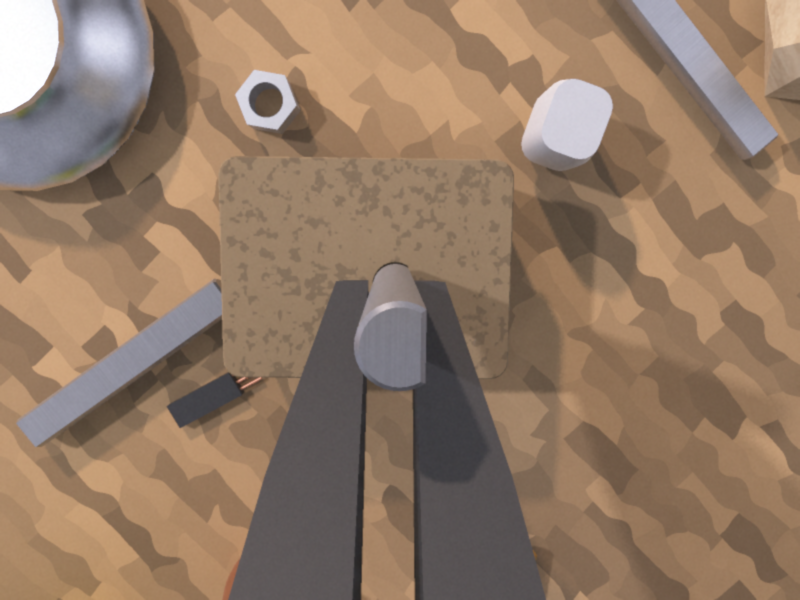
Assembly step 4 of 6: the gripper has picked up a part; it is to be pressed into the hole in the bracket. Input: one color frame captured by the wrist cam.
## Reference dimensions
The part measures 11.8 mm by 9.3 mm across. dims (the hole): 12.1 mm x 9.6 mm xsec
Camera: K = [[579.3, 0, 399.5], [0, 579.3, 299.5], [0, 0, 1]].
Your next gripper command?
It's lined up and straight, so push it straight in.
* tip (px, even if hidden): (395, 286)
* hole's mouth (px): (395, 284)
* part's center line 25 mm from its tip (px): (396, 297)
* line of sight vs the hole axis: 5 degrees
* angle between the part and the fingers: 48 degrees
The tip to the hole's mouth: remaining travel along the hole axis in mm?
Can't tell exactly when looking along the axis: about 0 to 9 mm. A side view would help.
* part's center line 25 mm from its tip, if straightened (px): (396, 297)
